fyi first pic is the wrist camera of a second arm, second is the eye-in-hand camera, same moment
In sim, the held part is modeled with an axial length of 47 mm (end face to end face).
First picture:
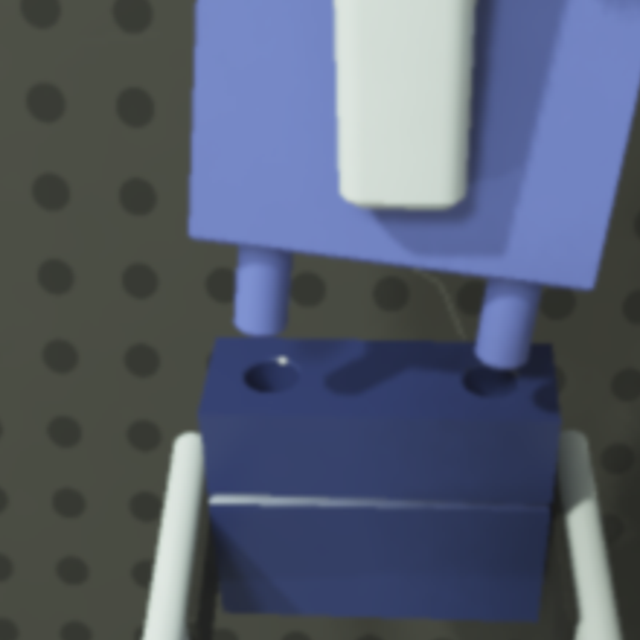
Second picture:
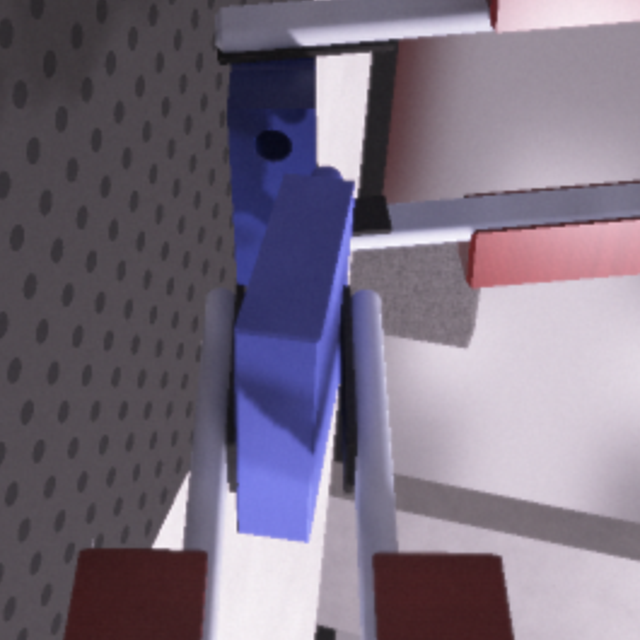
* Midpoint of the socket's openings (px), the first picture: [380, 377]
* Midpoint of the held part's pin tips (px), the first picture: [380, 344]
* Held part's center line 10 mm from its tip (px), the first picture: [393, 246]
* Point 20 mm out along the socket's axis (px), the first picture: [380, 207]
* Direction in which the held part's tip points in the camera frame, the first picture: [-0.11, 0.83, 0.55]
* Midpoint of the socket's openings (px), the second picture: [274, 204]
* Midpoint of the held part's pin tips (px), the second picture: [323, 241]
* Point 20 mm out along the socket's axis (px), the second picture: [271, 285]
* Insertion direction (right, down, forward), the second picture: [0.01, -0.71, 0.71]
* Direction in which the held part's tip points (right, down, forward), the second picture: [0.16, -0.62, 0.77]
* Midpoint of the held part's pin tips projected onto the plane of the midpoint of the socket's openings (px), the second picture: [322, 202]
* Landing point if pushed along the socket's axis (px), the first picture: [380, 425]
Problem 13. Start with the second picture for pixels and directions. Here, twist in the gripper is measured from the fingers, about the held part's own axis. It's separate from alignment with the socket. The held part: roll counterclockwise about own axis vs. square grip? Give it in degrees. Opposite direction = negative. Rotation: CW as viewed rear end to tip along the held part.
-1
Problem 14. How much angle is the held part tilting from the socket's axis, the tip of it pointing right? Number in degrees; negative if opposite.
8
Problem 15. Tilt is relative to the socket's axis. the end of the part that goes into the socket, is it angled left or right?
right
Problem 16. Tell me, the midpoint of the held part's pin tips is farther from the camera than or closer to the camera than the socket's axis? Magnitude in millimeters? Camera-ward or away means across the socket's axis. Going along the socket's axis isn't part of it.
Closer, 0.4 mm
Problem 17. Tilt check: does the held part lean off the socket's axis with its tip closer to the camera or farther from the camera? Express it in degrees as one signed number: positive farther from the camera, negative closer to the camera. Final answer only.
6
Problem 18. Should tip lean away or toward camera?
toward
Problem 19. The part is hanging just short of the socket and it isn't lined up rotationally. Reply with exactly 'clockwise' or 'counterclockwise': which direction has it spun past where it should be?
clockwise
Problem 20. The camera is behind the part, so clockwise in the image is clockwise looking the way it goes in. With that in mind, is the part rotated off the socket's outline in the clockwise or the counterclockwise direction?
It's rotated off in the clockwise direction.
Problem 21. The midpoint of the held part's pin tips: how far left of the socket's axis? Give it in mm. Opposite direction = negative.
-8.1
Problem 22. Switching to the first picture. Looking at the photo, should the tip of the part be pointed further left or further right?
It should be pointed further right.
